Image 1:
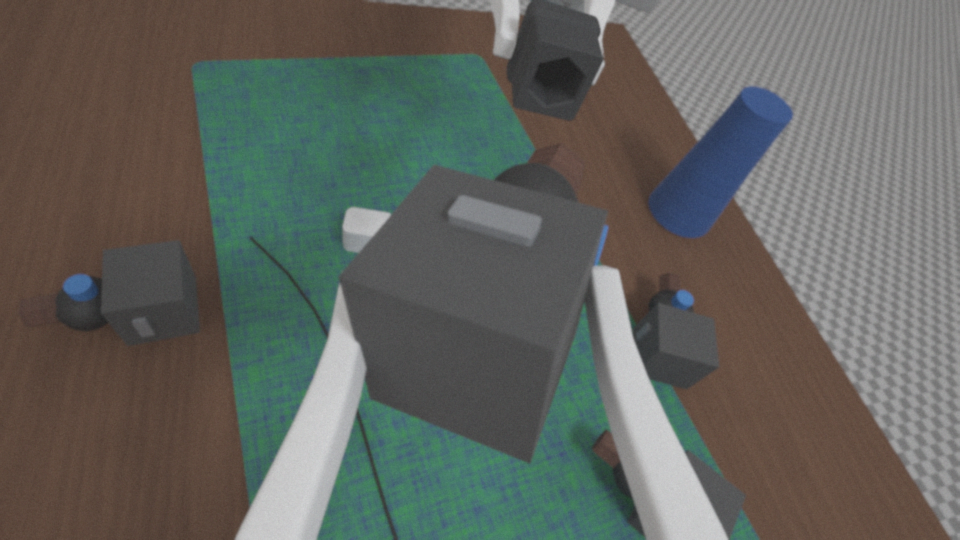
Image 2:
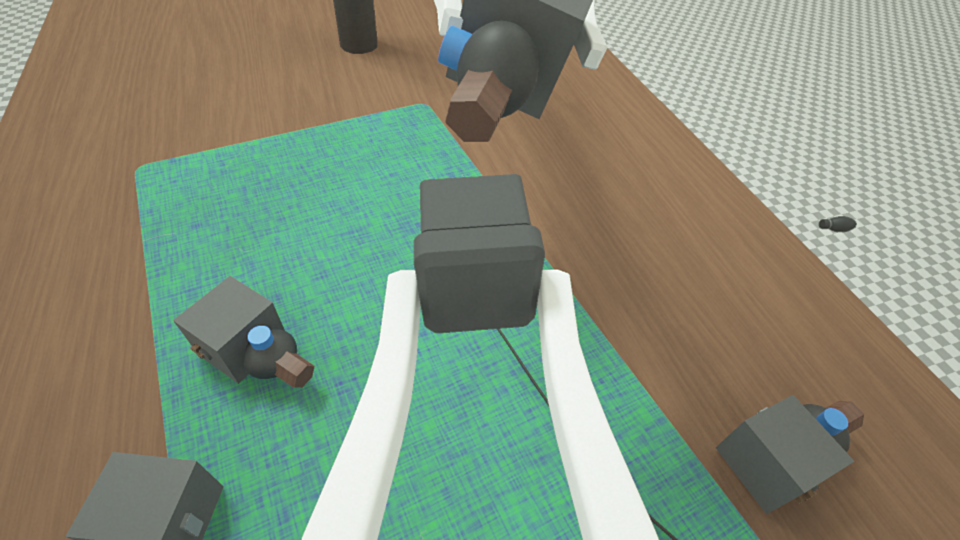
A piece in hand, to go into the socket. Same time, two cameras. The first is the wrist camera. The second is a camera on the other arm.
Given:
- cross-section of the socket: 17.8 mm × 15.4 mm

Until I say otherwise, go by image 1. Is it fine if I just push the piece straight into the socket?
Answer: No. Tilt the piece's tail end 20 degrees right and 13 degrees away from the camera, pivoting on its tip. Roll it 15 degrees clockwise, as seen from its tail end. Move the piece 3.0 mm right. Then guide it straight in.

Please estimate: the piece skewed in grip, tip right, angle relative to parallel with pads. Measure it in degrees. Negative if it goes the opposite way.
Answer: 23

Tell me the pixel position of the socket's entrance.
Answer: (556, 83)

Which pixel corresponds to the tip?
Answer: (558, 167)

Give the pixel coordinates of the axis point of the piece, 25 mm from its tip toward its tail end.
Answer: (529, 220)

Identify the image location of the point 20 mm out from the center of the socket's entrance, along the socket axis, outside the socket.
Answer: (562, 122)

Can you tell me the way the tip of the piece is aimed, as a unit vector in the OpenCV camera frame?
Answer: [0.38, -0.66, 0.65]

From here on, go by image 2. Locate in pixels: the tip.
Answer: (469, 122)

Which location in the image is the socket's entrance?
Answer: (471, 215)

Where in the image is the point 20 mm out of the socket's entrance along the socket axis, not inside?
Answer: (465, 160)

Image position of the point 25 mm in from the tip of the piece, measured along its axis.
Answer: (496, 74)

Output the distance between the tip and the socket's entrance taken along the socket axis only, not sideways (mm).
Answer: 38.3

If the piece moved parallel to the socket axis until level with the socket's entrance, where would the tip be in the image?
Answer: (482, 220)

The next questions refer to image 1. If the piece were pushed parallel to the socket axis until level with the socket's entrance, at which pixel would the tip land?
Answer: (547, 86)

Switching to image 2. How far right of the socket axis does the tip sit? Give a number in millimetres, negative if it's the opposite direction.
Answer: 2.3

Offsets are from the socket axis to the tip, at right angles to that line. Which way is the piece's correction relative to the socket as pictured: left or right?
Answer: Left

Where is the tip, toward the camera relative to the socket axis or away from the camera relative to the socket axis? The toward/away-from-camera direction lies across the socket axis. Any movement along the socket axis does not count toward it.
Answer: Away
